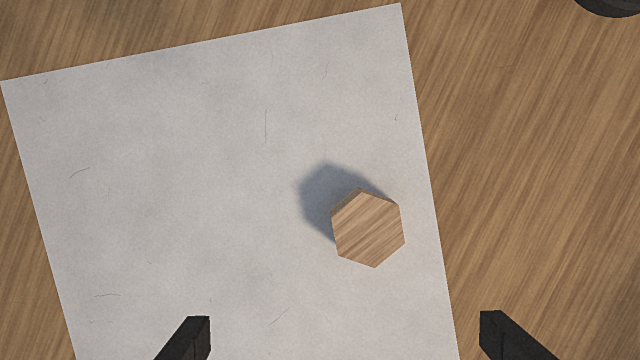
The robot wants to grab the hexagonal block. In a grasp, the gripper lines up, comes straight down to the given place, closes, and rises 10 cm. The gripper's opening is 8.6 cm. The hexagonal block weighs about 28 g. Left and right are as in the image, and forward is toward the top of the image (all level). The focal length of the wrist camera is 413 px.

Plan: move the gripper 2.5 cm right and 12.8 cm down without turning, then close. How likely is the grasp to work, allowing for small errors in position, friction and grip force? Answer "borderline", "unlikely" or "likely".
unlikely
